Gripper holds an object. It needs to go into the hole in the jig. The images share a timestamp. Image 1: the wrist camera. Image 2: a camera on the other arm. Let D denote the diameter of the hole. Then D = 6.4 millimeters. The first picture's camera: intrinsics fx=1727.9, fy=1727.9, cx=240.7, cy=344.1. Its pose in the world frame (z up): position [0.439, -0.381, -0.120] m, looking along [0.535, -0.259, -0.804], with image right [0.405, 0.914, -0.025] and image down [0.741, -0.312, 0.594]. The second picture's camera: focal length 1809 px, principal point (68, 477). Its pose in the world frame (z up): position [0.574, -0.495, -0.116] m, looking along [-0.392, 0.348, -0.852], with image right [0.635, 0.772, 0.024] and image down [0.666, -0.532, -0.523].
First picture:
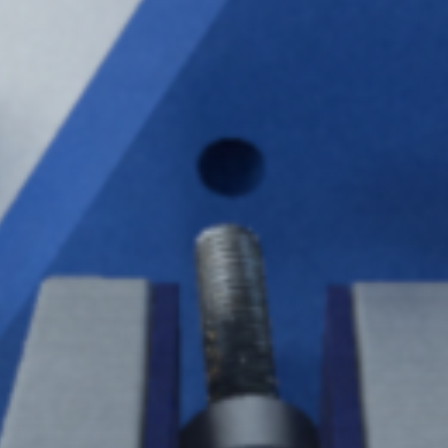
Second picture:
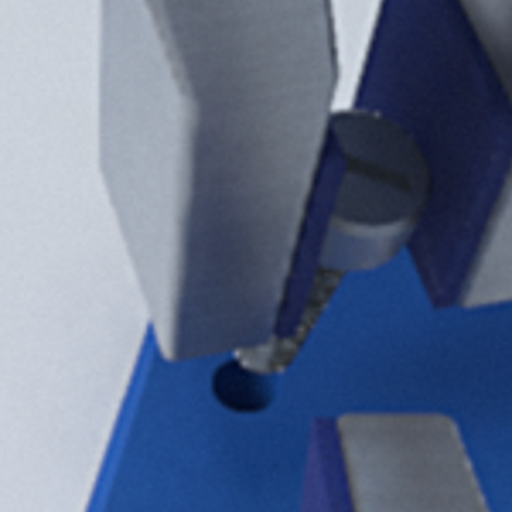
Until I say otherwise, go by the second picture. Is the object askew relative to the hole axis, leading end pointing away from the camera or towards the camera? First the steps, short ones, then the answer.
Leading end at (264, 345)
20 mm back along its center line: (329, 227)
If it were straight, that would be at (293, 198)
The difference has a component of 19.1 px towards the camera
At about 9.66 px/mm, that's 19.1 / 9.66 = 2.0 mm
Its tail end leans asin(2.0 / 20) = 6° that way, so its leading end points away from the camera
So: away
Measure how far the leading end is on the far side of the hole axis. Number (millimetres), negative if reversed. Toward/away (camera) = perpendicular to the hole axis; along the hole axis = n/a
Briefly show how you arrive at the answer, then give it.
The second picture: leading end at (264, 345), hole at (244, 385)
The first picture: leading end at (227, 247), hole at (231, 167)
Let g be the gap along the axis, d the offset away from the second picture's camera, and s the offset to the right in the second picture
s ≈ 1.0 mm
In the second picture it looks 3.8 mm out along the axis: 0.58 g + 0.82 d = 3.8
In the first picture it looks 7.0 mm out along the axis: 0.51 g - 0.78 d + 0.36 s = 7.0
Solving: g = 9.7 mm, d = -2.2 mm
So: -2.2
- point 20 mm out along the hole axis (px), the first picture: (224, 291)
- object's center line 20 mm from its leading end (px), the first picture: (244, 416)
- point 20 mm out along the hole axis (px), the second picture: (269, 251)
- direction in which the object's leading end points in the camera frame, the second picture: [-0.16, 0.40, 0.90]
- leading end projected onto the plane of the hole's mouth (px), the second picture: (252, 406)
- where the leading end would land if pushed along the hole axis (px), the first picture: (230, 190)
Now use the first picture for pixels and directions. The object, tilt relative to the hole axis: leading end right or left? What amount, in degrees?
left, 6 degrees
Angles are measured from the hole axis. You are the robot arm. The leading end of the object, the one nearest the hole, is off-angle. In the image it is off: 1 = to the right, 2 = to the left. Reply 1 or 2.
2
